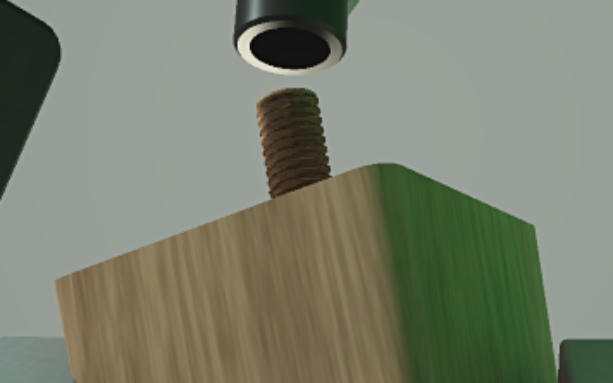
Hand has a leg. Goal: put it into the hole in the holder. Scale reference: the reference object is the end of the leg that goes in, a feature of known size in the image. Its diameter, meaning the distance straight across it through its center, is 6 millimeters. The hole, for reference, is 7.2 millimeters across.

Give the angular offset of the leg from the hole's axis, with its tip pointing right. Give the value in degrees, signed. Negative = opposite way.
-12

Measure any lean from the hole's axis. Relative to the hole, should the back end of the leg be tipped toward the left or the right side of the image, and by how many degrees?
Toward the left side, 12 degrees

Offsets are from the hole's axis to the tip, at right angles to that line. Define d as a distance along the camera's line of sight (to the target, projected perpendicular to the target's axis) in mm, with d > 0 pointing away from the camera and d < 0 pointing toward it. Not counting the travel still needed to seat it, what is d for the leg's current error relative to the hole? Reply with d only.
4.8

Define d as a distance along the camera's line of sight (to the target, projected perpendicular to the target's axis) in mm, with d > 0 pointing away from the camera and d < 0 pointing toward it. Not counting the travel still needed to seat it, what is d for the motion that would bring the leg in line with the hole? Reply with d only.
-4.8

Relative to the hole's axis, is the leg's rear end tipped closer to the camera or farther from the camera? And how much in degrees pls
3° farther

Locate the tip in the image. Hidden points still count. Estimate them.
(286, 100)

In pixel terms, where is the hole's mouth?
(289, 49)

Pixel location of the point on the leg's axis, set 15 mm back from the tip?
(313, 256)

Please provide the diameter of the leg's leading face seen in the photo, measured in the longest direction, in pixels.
62

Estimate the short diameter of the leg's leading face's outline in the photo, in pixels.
25

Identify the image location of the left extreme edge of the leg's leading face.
(255, 104)

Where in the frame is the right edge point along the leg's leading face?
(317, 96)

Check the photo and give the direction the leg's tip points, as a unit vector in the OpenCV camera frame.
[-0.18, -0.92, 0.36]

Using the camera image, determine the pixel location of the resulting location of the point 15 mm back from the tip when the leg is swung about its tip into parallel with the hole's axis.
(277, 255)

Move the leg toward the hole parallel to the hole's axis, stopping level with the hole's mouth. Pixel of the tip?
(288, 75)

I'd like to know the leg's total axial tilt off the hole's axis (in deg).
12
